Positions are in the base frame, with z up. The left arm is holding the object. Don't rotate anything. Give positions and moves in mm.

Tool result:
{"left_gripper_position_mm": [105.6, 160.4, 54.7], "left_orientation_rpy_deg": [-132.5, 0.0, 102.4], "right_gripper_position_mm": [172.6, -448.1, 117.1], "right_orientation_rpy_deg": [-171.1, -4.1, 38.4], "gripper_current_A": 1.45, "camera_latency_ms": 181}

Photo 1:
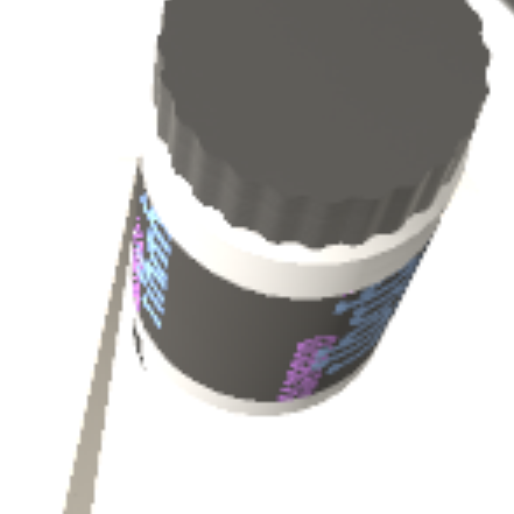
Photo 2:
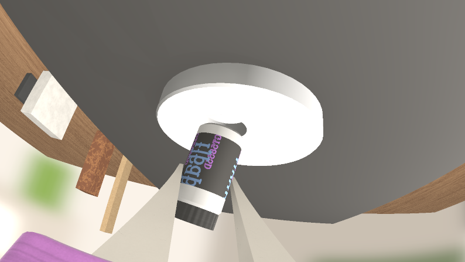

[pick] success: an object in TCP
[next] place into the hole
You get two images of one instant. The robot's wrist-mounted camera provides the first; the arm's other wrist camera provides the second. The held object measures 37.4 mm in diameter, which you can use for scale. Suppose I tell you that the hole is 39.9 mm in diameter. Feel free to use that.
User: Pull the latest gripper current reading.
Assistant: 1.45 A
